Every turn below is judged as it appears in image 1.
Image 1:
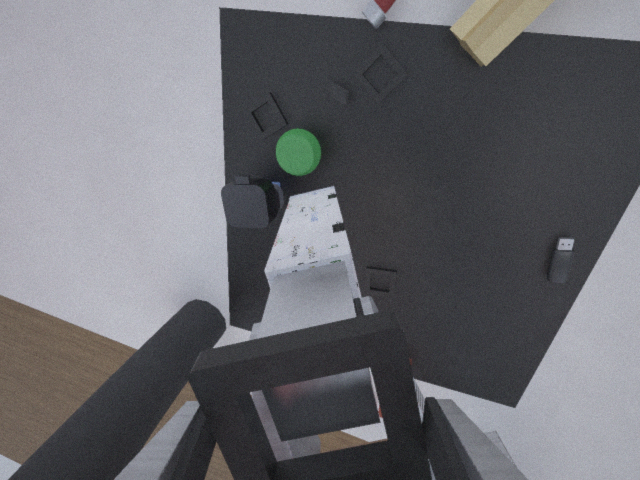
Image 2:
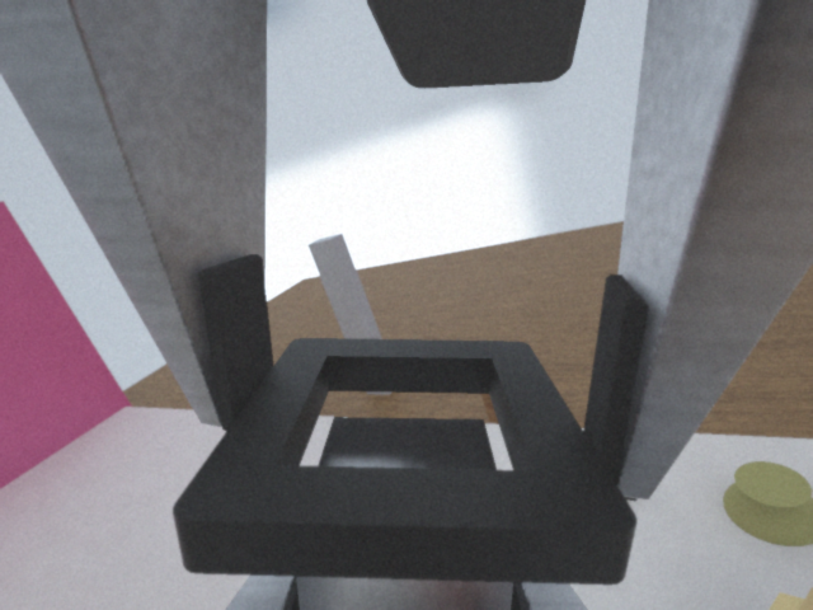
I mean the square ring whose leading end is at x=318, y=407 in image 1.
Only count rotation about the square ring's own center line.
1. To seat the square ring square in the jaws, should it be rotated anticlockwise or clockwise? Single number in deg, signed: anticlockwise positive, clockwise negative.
-13
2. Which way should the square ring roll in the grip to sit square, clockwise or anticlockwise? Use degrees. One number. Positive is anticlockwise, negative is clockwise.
-13
